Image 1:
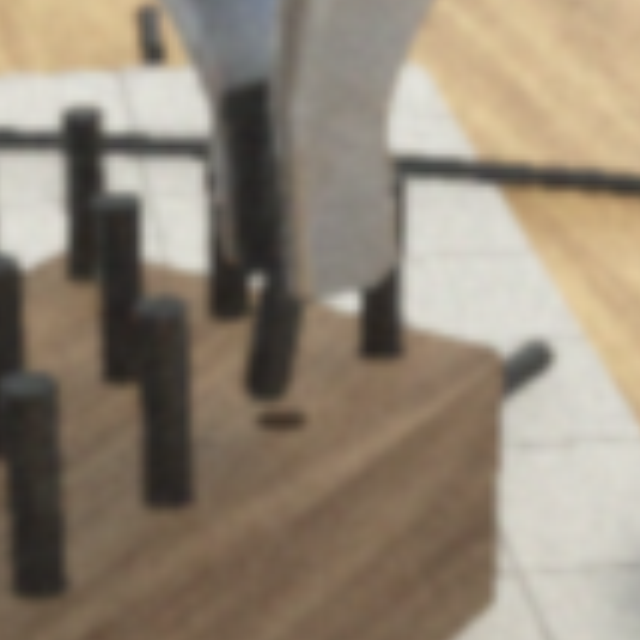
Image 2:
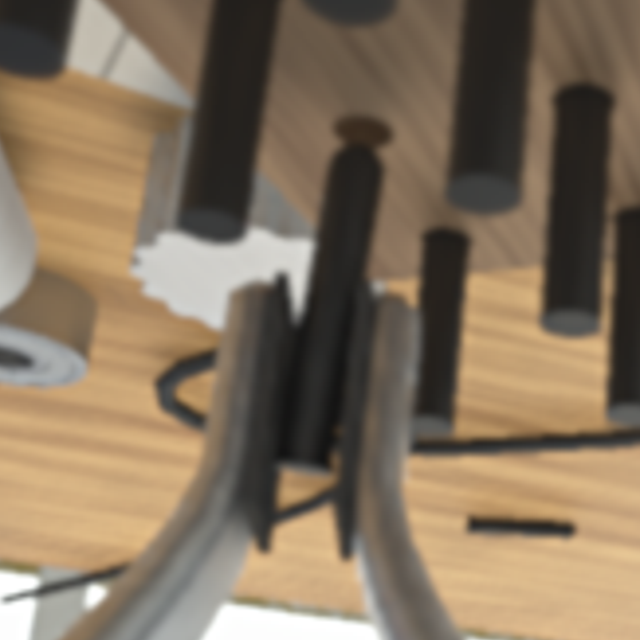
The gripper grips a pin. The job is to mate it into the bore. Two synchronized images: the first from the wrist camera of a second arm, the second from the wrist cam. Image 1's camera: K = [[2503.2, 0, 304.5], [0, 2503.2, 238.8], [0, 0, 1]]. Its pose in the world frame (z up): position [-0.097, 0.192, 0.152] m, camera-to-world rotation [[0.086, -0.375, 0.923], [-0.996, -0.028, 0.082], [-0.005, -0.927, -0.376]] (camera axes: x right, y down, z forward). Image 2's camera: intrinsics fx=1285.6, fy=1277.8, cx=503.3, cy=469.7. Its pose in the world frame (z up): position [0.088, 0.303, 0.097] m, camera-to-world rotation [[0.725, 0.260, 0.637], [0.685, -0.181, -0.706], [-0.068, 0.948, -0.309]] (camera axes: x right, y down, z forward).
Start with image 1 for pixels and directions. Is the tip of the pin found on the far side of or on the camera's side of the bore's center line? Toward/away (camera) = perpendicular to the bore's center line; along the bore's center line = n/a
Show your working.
Image 1: tip at (262, 402), bore at (281, 420)
Image 2: tip at (361, 145), bore at (363, 132)
Let g be the gap along the axis, d the offset away from image 1's camera, and s the offset to the right in image 1
s ≈ -1.9 mm
In image 1 it looks 1.9 mm out along the axis: 0.9 g + 0.44 d = 1.9
In image 2 it looks -0.1 mm across the axis (right is positive): 0.88 d - 0.47 s = -0.1
Solving: g = 2.7 mm, d = -1.1 mm
So: Camera's side
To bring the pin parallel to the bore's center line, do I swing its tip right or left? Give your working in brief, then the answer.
Tip at (262, 402)
10 mm back along its center line: (278, 317)
If it were straight, that would be at (261, 317)
The difference has a component of 16.7 px right
At about 9.43 px/mm, that's 16.7 / 9.43 = 1.8 mm
Its rear end leans asin(1.8 / 10) = 10° that way, so its tip points left
So: Right
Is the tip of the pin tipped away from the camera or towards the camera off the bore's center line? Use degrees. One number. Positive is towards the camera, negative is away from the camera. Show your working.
If it were straight, the pin would be seen about 64° from end-on
It's seen about 66° from end-on
Its rear end leans 66 - 64 = 2° away from the camera, so its tip points towards the camera
So: 2
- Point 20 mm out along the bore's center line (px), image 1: (279, 249)
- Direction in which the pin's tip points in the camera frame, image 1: [-0.17, 0.92, 0.34]
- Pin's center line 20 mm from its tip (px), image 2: (322, 357)
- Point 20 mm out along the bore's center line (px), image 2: (340, 329)
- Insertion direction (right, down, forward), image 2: [0.07, -0.95, 0.31]
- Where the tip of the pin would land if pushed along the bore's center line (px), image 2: (364, 119)
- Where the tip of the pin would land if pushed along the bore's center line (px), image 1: (263, 424)
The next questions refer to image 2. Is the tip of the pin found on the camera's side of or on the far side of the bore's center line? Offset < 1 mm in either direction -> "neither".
Camera's side
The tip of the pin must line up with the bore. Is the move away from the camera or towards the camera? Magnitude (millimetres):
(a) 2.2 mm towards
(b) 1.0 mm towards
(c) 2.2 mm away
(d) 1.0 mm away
c
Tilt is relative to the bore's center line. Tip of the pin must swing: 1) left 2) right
1
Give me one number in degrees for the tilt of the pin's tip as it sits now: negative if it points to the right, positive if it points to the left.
-3°
